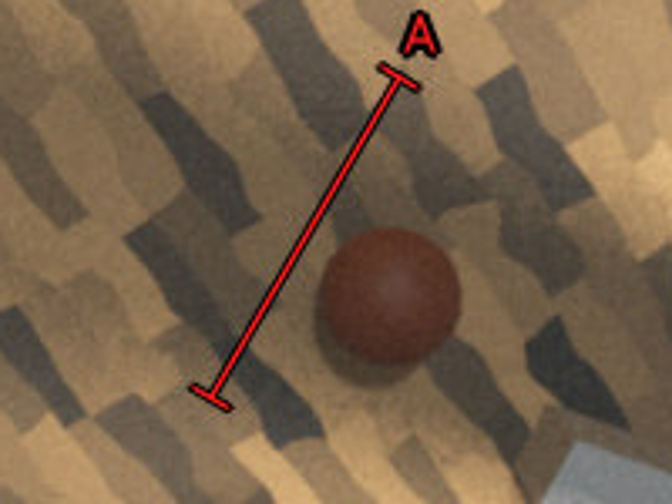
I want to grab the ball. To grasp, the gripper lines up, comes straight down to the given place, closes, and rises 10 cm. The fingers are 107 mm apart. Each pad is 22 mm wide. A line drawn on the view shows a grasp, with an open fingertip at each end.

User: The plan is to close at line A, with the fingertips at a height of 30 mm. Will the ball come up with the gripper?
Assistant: No
